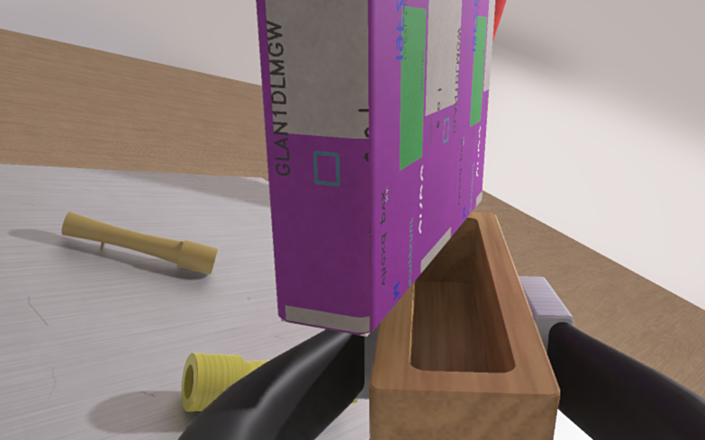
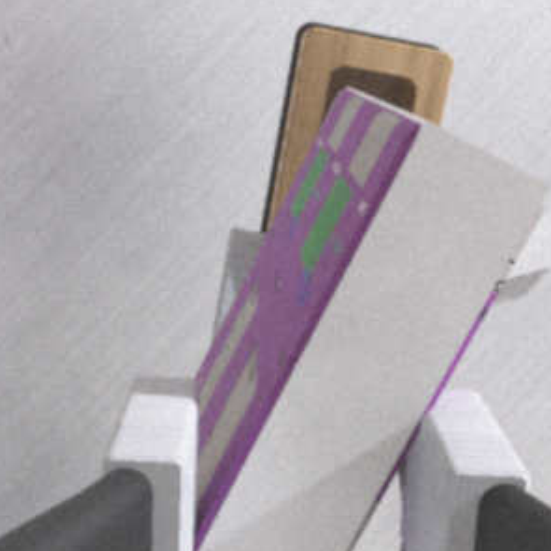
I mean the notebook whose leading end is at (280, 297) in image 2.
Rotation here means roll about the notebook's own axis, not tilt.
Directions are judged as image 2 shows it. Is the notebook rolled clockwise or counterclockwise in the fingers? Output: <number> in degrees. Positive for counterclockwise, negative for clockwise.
-24.1
